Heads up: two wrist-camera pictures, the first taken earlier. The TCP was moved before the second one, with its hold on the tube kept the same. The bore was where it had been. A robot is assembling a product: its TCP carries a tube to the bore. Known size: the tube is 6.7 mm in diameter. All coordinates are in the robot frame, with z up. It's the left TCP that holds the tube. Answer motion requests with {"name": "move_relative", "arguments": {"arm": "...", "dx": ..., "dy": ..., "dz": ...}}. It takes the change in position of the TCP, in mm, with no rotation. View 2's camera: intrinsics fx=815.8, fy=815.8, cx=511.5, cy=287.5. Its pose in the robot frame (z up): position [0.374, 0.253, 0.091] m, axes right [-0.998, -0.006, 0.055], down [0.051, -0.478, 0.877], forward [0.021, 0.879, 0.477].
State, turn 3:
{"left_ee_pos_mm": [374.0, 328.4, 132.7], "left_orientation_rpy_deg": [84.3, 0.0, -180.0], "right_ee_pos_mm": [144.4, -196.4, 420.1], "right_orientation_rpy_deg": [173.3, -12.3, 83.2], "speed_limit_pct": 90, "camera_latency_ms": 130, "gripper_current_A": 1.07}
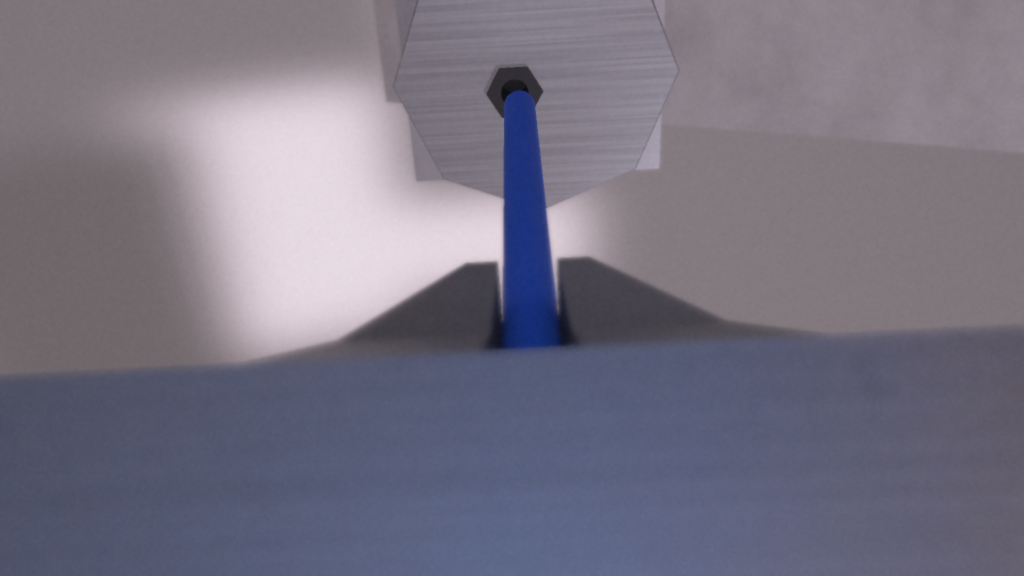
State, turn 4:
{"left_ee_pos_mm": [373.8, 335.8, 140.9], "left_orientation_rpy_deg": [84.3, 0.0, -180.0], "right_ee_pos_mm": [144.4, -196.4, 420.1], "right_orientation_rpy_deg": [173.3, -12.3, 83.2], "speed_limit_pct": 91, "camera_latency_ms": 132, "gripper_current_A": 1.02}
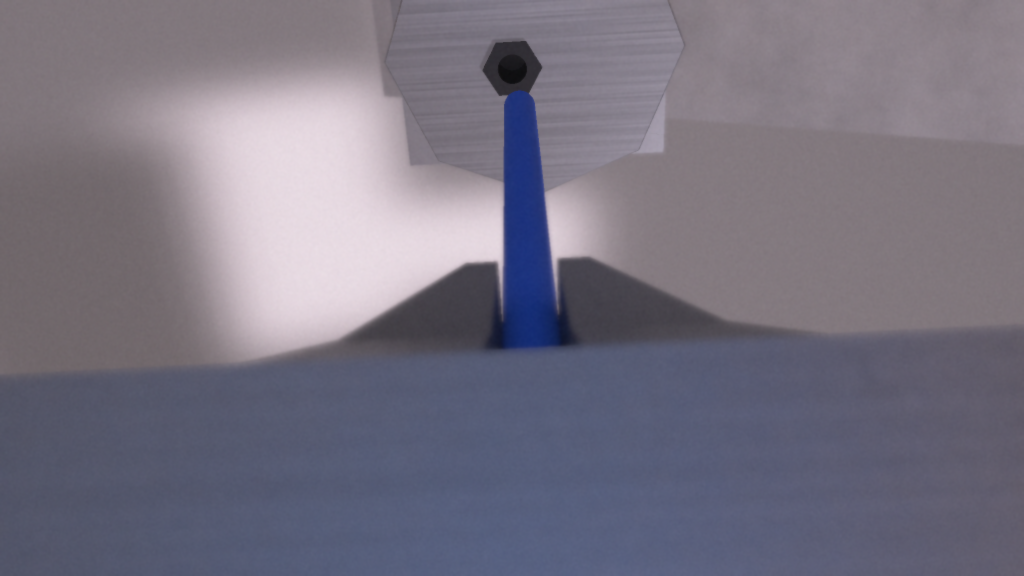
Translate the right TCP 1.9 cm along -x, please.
{"name": "move_relative", "arguments": {"arm": "right", "dx": -19.0, "dy": 0.0, "dz": 0.0}}
